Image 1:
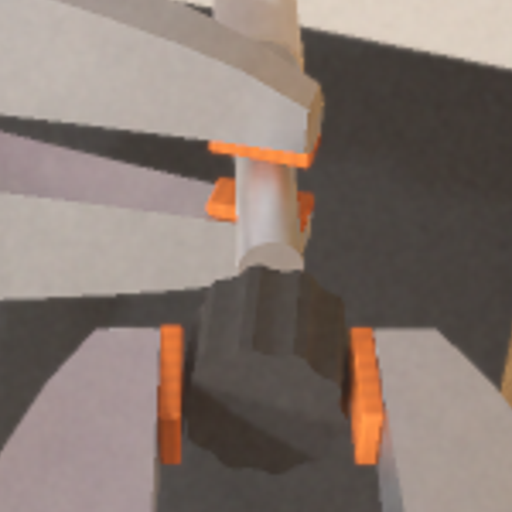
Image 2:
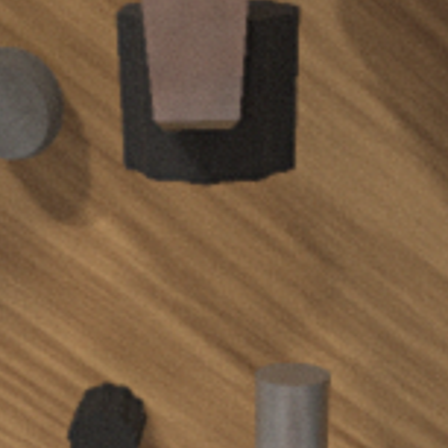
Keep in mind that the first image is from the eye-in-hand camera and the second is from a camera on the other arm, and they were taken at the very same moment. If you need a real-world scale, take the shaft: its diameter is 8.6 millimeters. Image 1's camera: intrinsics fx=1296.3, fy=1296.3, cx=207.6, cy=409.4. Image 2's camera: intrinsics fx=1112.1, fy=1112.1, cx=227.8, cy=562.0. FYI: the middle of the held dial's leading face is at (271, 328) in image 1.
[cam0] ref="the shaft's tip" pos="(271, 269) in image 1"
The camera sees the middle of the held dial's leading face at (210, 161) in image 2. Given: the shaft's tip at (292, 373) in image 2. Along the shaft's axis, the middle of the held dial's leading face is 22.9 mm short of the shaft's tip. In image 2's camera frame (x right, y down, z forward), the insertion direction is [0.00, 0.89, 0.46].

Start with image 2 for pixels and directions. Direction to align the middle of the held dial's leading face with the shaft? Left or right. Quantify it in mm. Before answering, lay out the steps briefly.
Leading end at (210, 161), shaft at (292, 373)
Gap along the axis ≈ 22.9 mm
Pushed straight on, it lands at (212, 377)
Its miss has a component of 80.2 px left
Scale that way ≈ 8.89 px/mm
Offset = 80.2 / 8.89 = 9.0 mm
So: right, 9.0 mm
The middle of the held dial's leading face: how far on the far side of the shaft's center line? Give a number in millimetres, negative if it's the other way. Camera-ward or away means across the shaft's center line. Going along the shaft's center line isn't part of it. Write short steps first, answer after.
Image 2: leading end at (210, 161), shaft at (292, 373)
Image 1: leading end at (271, 328), shaft at (271, 269)
Let g be the gap along the axis, d the offset away from image 2's camera, and s the offset to the right in image 2
s ≈ -9.0 mm
In image 2 it looks 21.3 mm out along the axis: 0.95 g + 0.31 d + 0.01 s = 21.3
In image 1 it looks -0.4 mm across the axis (right is positive): 0.99 d - 0.13 s = -0.4
Solving: g = 23.0 mm, d = -1.6 mm
So: -1.6
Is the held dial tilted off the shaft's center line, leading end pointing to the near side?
no
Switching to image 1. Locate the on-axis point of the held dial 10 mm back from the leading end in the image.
(265, 387)
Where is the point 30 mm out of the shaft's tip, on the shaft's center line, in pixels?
(281, 430)
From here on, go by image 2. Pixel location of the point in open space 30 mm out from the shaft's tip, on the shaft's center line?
(300, 86)
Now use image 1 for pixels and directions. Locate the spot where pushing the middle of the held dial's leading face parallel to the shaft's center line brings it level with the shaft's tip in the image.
(264, 210)
